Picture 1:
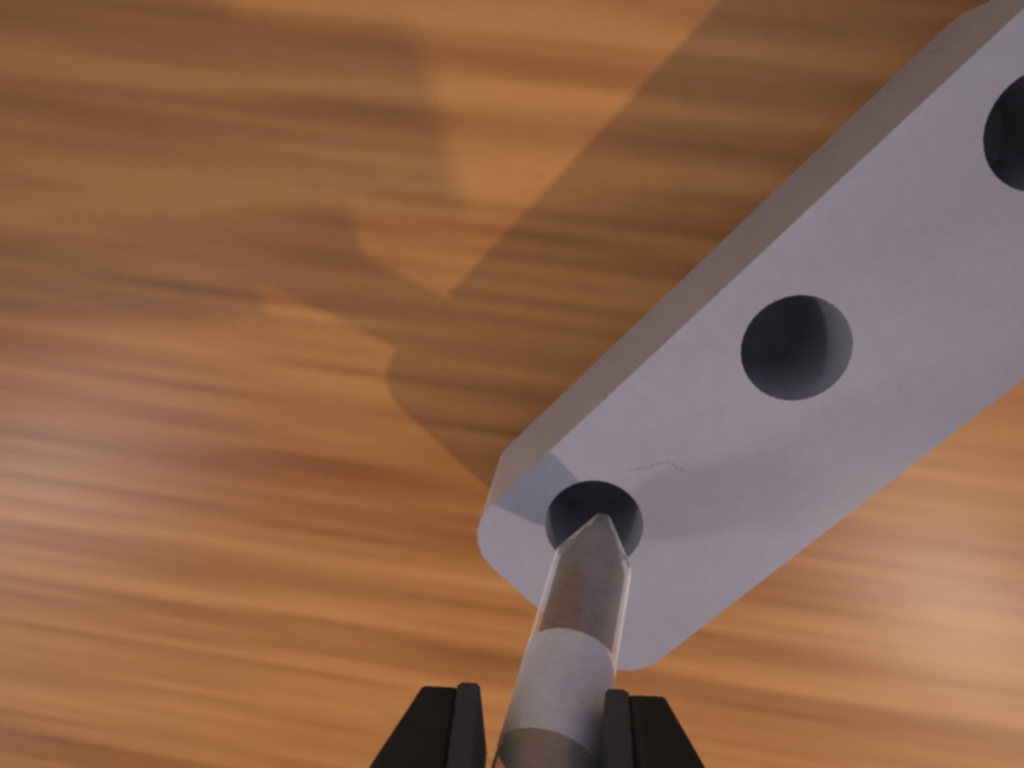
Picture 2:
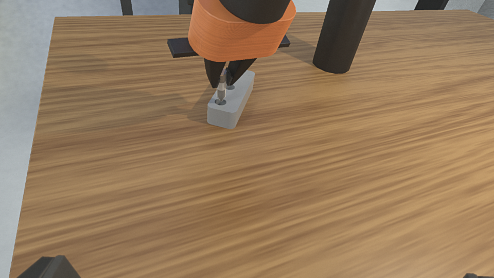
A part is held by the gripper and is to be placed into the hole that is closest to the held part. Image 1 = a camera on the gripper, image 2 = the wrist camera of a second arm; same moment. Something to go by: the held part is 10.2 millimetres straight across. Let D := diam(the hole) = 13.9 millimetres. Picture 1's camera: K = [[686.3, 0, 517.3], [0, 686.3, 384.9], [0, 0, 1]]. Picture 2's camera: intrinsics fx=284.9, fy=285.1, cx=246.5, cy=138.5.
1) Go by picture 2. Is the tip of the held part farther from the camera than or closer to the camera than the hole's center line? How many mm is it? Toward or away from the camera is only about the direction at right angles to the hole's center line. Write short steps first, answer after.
Picture 2: tip at (221,100), hole at (220,101)
Picture 1: tip at (602,520), hole at (593,525)
Let g be the gap along the axis, d the offset away from picture 2's camera, and s the offset to the right in picture 2
s ≈ 0.5 mm
In picture 2 it looks 1.3 mm out along the axis: 0.83 g + 0.56 d = 1.3
In picture 1 it looks -0.7 mm out along the axis: 0.46 g - 0.76 d + 0.46 s = -0.7
Solving: g = 0.5 mm, d = 1.5 mm
Final answer: farther, 1.5 mm
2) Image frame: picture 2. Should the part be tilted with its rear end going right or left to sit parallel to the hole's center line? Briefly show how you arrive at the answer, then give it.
Tip at (221,100)
30 mm back along its center line: (221,83)
If it were straight, that would be at (222,78)
The difference has a component of 0.9 px left
At about 0.92 px/mm, that's 0.9 / 0.92 = 1.0 mm
Its rear end leans asin(1.0 / 30) = 2° that way, so its tip points right
Final answer: right
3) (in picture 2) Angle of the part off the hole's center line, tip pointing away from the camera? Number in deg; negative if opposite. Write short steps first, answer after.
Tip at (221,100)
30 mm back along its center line: (221,83)
If it were straight, that would be at (222,78)
The difference has a component of 4.1 px closer to the camera
At about 0.47 px/mm, that's 4.1 / 0.47 = 8.7 mm
Its rear end leans asin(8.7 / 30) = 17° that way, so its tip points farther from the camera
Final answer: 17
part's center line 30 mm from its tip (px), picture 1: (559,709)
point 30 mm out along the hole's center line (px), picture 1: (597,666)
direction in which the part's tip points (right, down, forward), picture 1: [0.25, -0.50, 0.83]
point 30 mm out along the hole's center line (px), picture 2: (222,79)
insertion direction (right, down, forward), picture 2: [-0.12, 0.75, 0.66]
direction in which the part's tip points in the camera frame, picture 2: [-0.09, 0.52, 0.85]
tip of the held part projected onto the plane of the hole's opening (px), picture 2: (221,101)
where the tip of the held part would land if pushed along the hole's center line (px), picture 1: (602,518)
